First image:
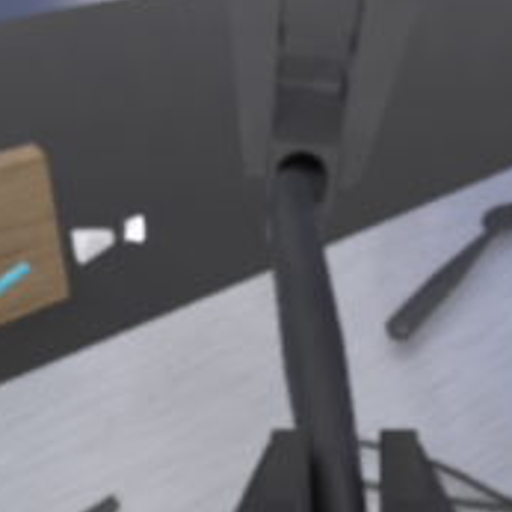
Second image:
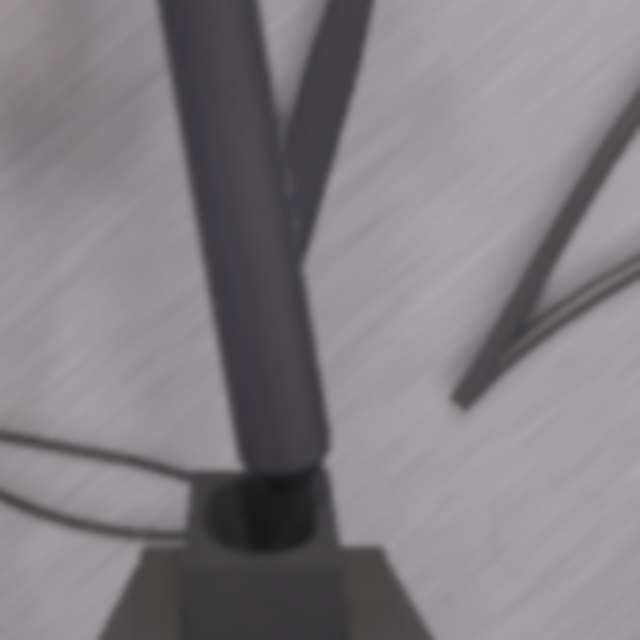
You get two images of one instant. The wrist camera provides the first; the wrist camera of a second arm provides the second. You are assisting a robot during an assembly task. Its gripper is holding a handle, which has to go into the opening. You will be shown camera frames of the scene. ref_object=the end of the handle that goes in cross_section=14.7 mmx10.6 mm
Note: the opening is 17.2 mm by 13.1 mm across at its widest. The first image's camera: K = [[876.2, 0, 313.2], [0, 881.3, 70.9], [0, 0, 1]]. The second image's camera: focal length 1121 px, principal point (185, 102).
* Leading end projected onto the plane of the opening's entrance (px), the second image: (290, 513)
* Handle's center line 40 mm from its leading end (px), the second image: (230, 128)
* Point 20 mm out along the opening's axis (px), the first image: (297, 224)

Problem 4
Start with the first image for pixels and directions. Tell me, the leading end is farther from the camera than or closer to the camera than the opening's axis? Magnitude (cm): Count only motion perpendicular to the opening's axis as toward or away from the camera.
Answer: Closer, 0.01 cm
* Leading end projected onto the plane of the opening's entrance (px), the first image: (287, 180)

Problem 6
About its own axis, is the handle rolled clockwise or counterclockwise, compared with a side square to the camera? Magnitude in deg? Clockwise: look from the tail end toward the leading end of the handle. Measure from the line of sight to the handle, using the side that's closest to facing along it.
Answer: Clockwise, 16.4°

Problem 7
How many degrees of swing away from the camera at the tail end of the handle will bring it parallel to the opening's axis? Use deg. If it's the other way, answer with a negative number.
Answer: -0.5
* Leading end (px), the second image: (289, 474)
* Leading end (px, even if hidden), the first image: (286, 189)
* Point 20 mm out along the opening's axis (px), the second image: (256, 344)
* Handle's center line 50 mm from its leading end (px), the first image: (308, 320)
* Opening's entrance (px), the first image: (301, 182)
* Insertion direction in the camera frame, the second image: [0.04, 0.99, 0.15]

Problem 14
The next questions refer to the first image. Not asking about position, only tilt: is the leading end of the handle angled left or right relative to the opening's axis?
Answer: Left

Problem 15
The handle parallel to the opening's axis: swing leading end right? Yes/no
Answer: Yes
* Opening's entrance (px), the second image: (261, 513)
